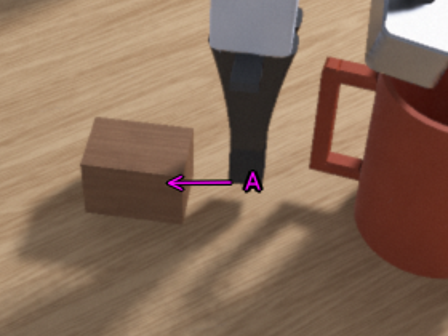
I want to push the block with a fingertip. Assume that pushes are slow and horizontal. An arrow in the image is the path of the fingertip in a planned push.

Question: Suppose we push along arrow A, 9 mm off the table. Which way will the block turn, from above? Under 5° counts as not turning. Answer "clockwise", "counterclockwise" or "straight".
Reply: straight
